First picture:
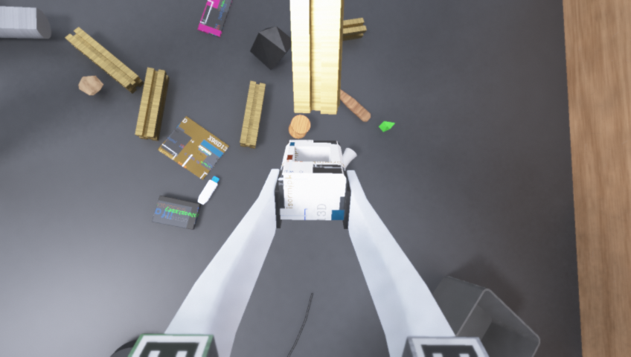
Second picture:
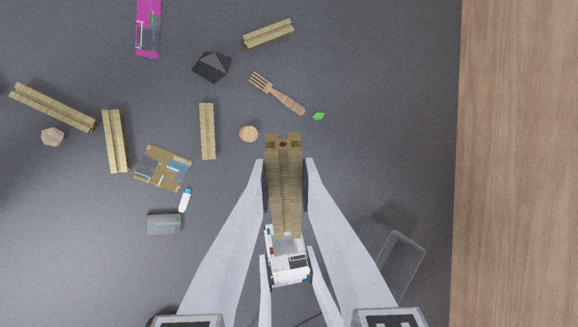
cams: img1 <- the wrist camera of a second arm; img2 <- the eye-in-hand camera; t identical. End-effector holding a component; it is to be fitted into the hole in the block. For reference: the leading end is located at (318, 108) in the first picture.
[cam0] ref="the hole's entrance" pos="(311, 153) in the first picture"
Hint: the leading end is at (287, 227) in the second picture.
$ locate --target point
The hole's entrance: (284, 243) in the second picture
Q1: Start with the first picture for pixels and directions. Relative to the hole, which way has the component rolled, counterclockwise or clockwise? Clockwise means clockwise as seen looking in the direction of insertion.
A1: Clockwise
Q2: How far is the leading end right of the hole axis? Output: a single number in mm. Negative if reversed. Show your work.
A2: Leading end at (318, 108), hole at (311, 153)
Gap along the axis ≈ 25.2 mm
Pushed straight in, it lands at (317, 154)
Its miss has a component of 5.4 px right
Scale that way ≈ 1.83 px/mm
Offset = 5.4 / 1.83 = 3.0 mm
=> 3.0
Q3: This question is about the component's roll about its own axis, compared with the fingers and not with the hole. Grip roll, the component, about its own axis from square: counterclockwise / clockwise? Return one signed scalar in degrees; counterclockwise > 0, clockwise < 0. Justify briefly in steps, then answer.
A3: Across its leading end, its midline runs from (298, 107) to (338, 108)
Square in the fingers, that would run from (298, 107) to (338, 108)
So it's rolled about 0°
=> 0
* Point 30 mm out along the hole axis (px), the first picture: (312, 98)
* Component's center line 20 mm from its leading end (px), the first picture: (318, 65)
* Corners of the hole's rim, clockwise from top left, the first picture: (294, 146), (329, 146), (331, 162), (291, 161)
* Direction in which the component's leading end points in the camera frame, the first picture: [0.00, 0.88, 0.48]
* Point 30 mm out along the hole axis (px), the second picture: (283, 224)
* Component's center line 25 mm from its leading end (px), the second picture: (286, 209)
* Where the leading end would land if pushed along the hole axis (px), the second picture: (287, 242)
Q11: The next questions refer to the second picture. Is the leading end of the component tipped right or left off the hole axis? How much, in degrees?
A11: 1 degree right
